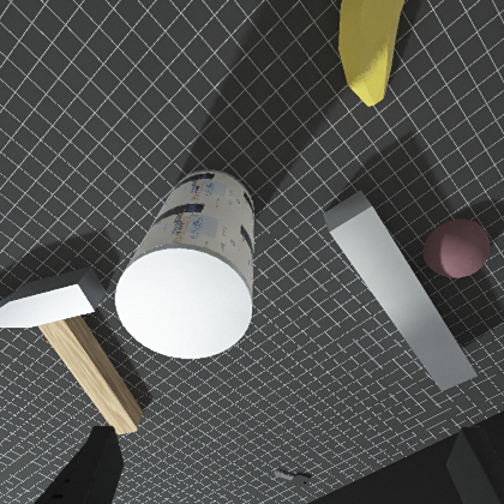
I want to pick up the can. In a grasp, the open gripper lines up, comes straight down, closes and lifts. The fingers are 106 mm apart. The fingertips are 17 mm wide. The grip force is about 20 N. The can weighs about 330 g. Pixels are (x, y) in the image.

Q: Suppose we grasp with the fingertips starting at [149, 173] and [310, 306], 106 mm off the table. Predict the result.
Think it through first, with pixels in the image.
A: Way in: clear.
The fingers overlap it by 16 mm from their tips.
They meet a corner or a slope.
That's too steep for friction to hold.
Answer: It slips out as the fingers close.
